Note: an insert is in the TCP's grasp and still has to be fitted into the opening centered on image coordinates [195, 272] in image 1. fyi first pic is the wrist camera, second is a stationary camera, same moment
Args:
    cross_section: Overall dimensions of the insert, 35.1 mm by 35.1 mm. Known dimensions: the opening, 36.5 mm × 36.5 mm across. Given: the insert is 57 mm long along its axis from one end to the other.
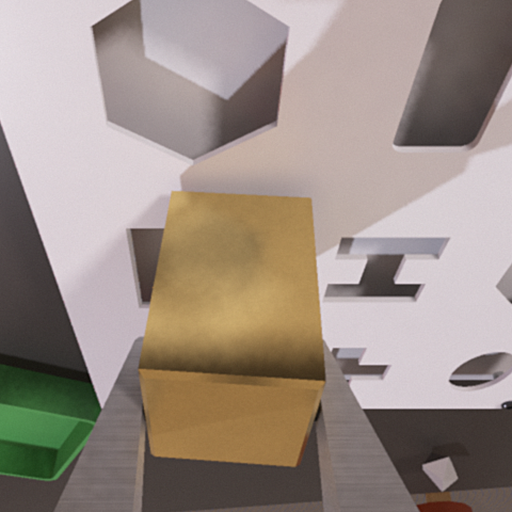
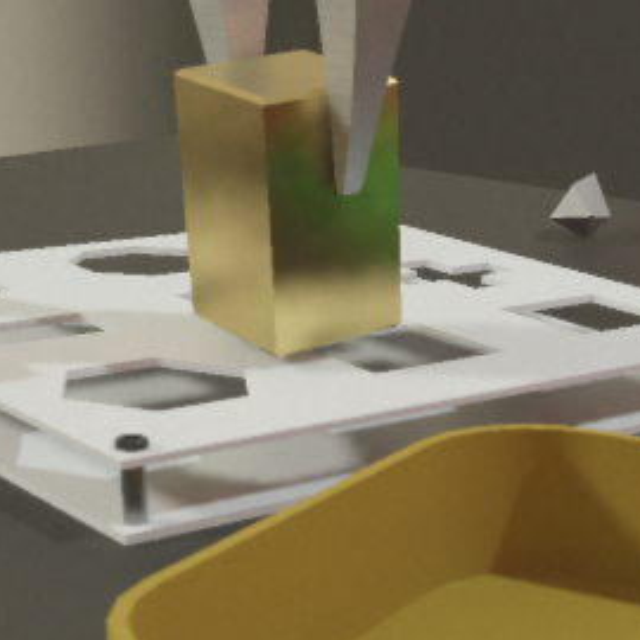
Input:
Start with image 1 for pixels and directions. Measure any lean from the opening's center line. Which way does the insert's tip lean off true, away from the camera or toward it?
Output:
Away
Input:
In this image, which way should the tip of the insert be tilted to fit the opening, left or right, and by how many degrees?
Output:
Left, 4 degrees
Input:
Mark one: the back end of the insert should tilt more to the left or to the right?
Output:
right
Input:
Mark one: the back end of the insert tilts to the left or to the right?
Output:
left
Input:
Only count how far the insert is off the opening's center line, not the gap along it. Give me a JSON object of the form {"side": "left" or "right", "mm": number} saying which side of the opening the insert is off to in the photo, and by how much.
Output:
{"side": "right", "mm": 12.6}
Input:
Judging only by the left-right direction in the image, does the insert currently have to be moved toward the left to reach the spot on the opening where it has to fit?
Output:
Yes
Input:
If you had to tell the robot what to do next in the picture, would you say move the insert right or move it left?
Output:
I'd say move it left.
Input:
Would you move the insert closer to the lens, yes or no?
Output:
No
